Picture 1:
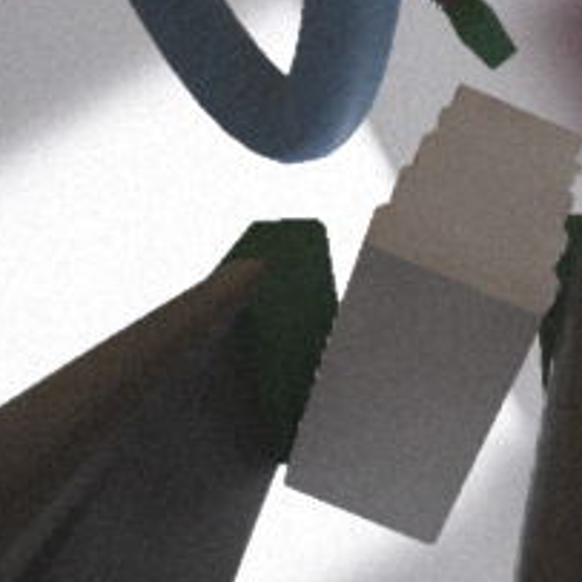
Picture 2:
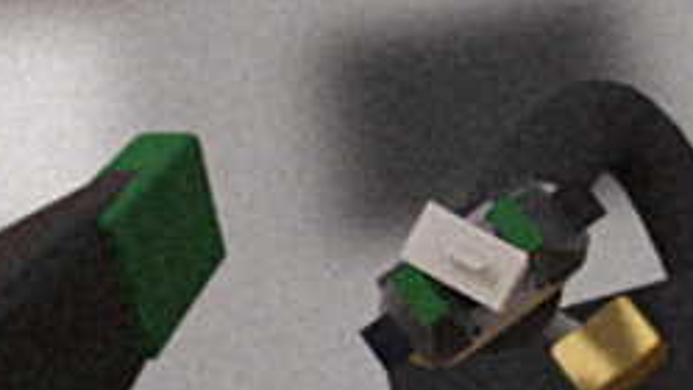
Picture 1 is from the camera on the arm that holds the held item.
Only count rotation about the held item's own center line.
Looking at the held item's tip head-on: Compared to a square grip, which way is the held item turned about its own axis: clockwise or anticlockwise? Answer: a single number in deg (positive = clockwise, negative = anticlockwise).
-26

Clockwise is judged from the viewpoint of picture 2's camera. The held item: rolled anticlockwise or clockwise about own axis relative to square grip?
Anticlockwise
